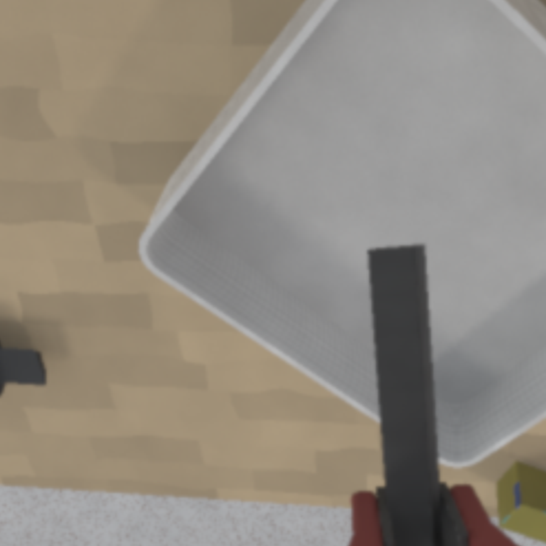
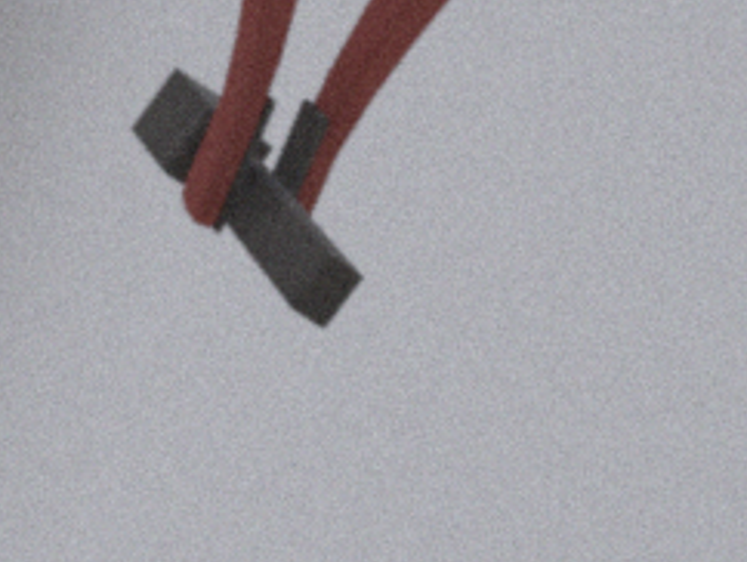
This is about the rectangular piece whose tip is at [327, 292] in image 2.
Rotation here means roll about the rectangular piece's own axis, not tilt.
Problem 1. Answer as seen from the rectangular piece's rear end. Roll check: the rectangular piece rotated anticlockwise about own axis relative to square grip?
Yes
